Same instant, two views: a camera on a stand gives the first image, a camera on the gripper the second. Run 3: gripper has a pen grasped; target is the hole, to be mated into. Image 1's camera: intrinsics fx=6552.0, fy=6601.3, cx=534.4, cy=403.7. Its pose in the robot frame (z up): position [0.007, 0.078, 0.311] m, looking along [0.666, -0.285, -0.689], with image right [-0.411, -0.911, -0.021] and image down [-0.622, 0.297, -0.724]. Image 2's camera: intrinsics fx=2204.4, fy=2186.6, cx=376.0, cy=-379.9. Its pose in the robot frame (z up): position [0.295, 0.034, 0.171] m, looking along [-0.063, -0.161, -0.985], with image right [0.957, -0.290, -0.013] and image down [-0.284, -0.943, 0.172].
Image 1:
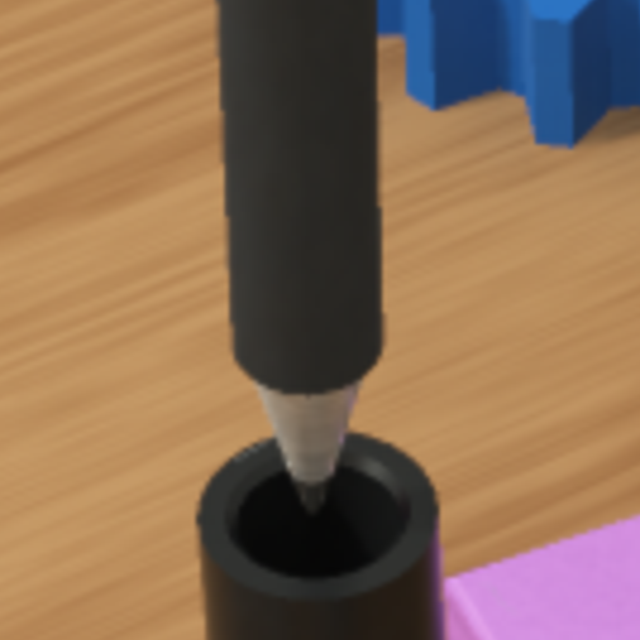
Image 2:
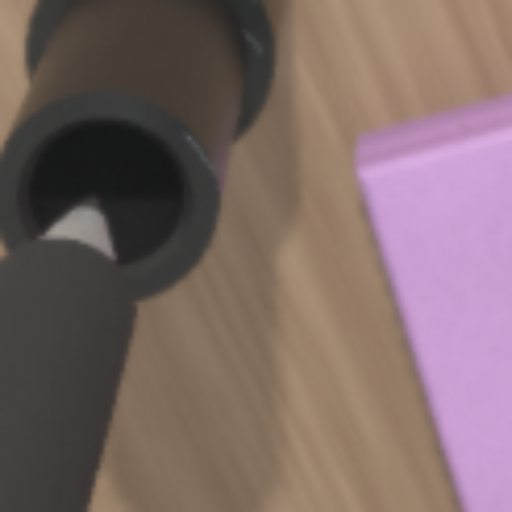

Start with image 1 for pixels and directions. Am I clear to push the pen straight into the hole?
No. Move the pen 0.6 mm away from the viewer. Then guide it straight in.
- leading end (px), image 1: [313, 507]
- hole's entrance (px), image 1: [317, 513]
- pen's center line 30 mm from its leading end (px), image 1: [299, 112]
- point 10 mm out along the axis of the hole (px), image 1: [309, 386]
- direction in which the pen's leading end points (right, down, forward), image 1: [0.00, 0.72, 0.69]
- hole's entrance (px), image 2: [105, 199]
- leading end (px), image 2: [92, 202]
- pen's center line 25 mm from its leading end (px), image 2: [18, 431]
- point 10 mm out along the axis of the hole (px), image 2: [81, 275]
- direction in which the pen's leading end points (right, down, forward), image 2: [0.02, -0.19, 0.98]
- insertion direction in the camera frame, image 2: [0.01, -0.17, 0.98]
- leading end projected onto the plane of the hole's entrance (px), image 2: [95, 195]
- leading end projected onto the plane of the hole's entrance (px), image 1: [313, 520]
